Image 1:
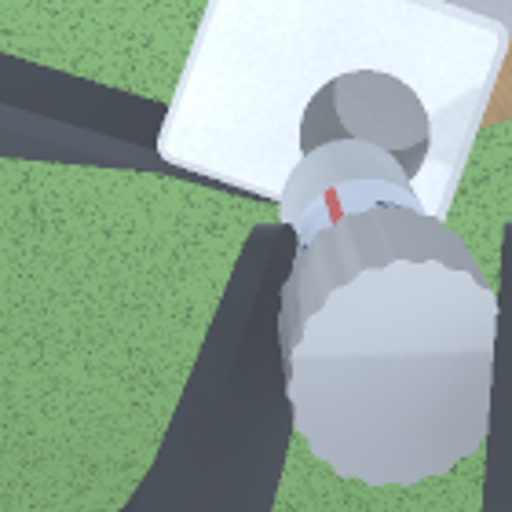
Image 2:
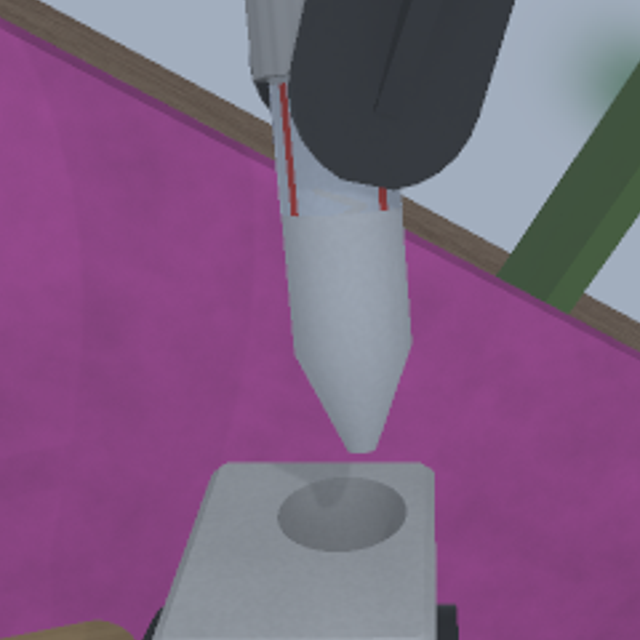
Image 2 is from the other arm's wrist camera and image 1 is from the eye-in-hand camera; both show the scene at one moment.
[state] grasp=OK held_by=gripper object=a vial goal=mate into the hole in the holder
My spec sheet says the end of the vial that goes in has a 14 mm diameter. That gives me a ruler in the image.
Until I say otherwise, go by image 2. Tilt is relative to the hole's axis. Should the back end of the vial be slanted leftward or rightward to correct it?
It should be slanted rightward.

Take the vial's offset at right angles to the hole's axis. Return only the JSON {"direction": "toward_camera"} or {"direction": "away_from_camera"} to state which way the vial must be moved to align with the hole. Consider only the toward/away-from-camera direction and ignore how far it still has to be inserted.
{"direction": "away_from_camera"}

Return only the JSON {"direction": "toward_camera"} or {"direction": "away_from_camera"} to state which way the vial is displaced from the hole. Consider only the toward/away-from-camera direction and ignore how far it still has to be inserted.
{"direction": "toward_camera"}

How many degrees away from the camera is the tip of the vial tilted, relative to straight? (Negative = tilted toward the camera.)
-14°
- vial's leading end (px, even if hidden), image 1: [335, 173]
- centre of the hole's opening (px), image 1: [364, 134]
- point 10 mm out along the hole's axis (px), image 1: [352, 154]
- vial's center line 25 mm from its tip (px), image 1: [357, 237]
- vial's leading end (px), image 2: [362, 448]
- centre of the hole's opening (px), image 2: [342, 512]
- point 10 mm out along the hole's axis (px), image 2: [339, 444]
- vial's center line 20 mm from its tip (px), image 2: [348, 287]
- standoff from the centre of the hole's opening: 10.1 mm
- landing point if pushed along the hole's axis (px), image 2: [364, 517]
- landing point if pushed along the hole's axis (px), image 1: [348, 153]

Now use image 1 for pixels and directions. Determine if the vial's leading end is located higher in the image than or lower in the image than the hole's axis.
lower

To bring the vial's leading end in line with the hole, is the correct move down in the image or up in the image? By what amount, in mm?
2.2 mm up

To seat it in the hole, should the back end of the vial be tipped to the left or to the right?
left

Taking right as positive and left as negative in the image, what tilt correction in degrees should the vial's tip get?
14°
